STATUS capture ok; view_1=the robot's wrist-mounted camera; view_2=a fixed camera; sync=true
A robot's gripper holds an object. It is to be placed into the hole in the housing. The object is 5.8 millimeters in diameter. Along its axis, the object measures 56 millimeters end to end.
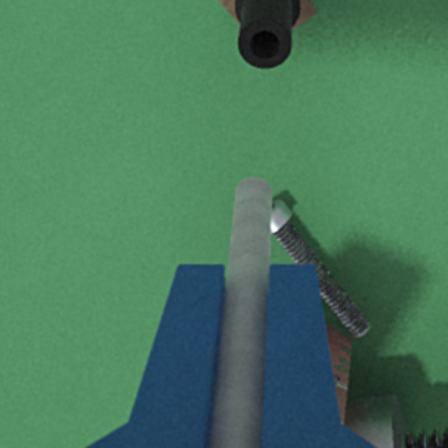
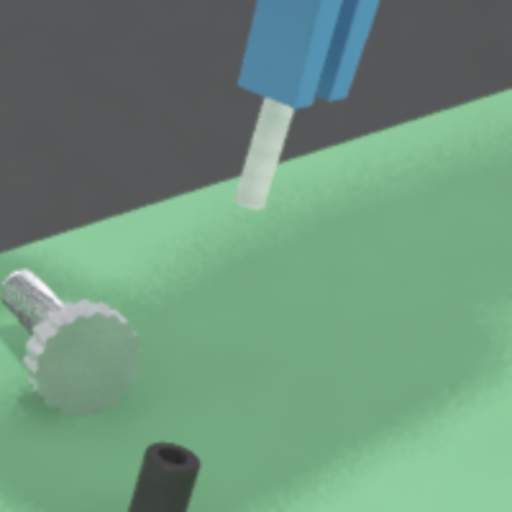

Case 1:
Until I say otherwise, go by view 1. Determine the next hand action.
It's lined up and straight, so push it straight in.

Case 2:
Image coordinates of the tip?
[253, 192]

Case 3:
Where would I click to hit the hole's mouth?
[264, 44]

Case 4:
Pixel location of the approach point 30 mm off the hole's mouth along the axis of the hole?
[260, 107]

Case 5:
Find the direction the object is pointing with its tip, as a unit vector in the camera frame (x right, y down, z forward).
[0.00, -0.43, 0.90]

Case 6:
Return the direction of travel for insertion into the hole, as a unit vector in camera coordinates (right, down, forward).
[0.00, -0.43, 0.90]

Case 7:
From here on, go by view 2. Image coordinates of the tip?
[249, 203]

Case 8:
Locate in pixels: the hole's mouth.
[173, 456]

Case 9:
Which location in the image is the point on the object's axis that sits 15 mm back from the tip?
[270, 133]

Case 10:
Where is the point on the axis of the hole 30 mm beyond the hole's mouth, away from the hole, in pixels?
[210, 332]

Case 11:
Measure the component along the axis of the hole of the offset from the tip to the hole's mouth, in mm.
59.3

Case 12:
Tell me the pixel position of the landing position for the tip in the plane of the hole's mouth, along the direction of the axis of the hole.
[173, 456]

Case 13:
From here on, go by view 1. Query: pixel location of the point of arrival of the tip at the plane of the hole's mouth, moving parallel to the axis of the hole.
[264, 44]

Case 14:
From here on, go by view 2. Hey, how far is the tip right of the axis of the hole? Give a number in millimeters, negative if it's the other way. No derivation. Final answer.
0.0

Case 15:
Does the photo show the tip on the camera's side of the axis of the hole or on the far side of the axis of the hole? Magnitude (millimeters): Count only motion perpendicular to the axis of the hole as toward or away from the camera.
0.0 mm

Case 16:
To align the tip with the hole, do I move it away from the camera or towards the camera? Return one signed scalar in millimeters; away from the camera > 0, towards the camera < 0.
0.0
